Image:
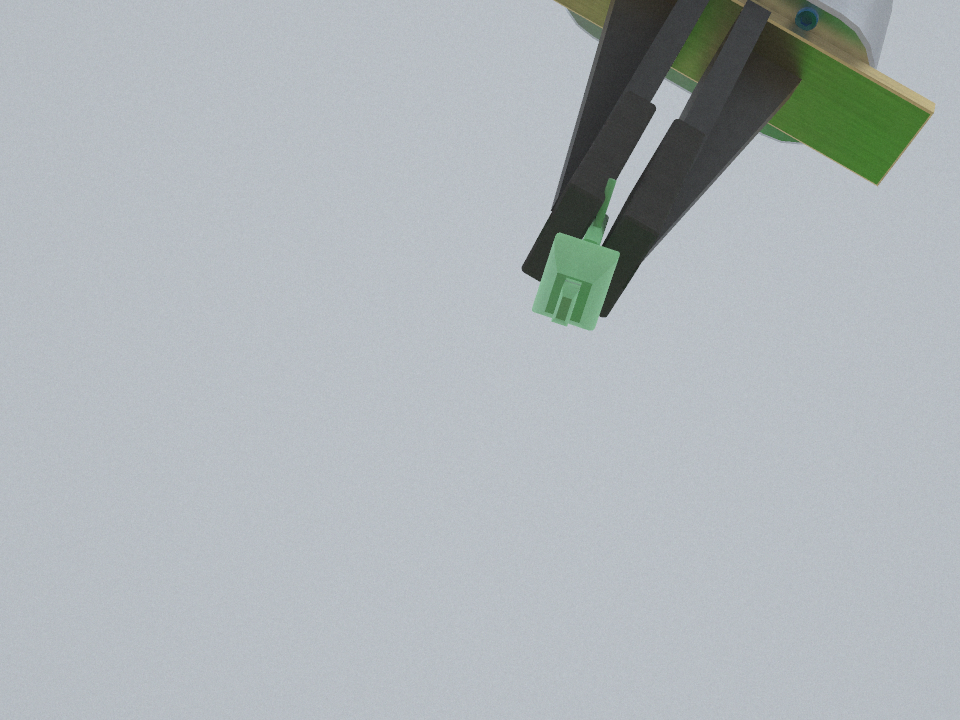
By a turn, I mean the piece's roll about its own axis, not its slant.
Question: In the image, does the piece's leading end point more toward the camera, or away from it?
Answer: toward
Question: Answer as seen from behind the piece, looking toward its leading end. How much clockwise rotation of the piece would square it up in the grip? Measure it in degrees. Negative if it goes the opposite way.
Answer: -12
